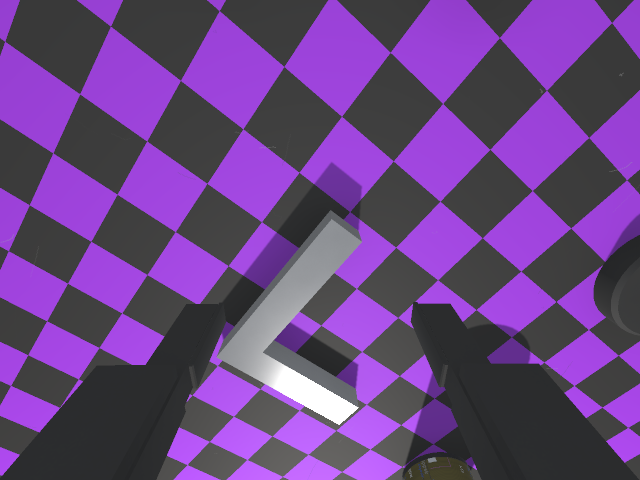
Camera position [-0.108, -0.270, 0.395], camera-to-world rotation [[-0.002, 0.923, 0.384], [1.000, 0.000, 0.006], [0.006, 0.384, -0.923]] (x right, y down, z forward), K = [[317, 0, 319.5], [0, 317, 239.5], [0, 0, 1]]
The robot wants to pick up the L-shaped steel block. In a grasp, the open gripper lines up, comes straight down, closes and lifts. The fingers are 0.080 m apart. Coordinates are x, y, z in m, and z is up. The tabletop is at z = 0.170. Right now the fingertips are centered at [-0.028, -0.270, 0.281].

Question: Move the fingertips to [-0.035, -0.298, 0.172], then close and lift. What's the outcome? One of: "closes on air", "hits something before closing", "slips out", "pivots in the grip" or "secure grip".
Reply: hits something before closing

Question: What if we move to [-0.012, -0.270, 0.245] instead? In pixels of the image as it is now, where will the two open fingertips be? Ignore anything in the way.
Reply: [246, 297] and [390, 296]

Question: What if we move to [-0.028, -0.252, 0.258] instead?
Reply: [273, 284] and [434, 284]
